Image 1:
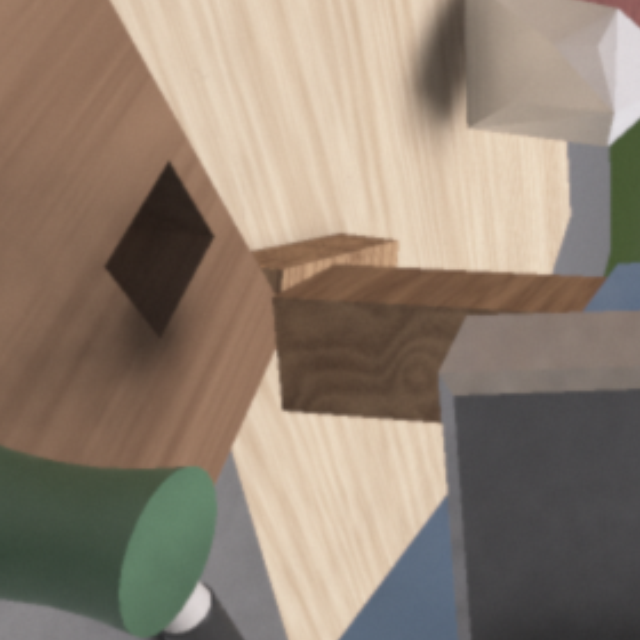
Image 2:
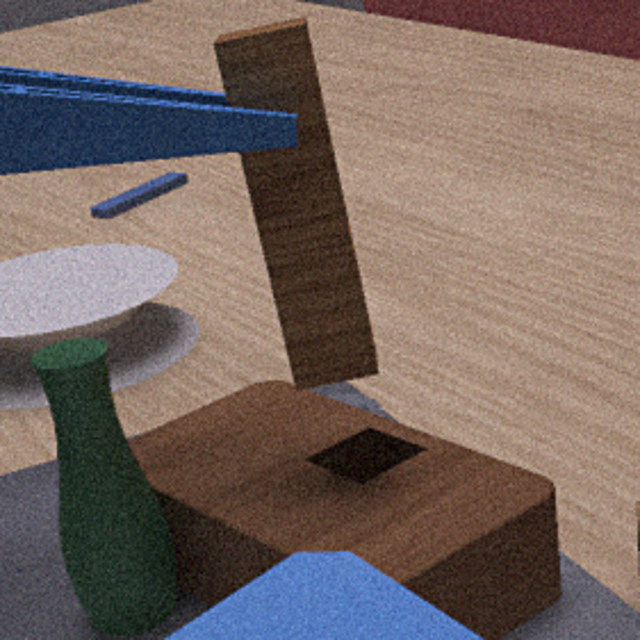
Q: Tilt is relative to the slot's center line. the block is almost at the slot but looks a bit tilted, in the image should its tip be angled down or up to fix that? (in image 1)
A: its tip should be angled up.
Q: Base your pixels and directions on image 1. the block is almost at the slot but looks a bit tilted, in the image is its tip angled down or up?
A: its tip is angled down.
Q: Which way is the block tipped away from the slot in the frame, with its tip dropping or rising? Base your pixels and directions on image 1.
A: dropping
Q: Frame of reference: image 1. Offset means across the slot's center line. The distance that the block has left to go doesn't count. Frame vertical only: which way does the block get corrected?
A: Toward the top
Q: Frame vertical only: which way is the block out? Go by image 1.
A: Toward the bottom
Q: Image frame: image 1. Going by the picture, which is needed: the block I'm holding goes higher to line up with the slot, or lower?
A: higher
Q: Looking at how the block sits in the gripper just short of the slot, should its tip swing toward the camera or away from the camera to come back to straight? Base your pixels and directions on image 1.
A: Its tip should swing 6° toward the camera.
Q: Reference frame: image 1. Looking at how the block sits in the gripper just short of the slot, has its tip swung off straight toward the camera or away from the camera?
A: Its tip has swung 6° away from the camera.
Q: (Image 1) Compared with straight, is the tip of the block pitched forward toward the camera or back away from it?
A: The tip is pitched back away from the camera.
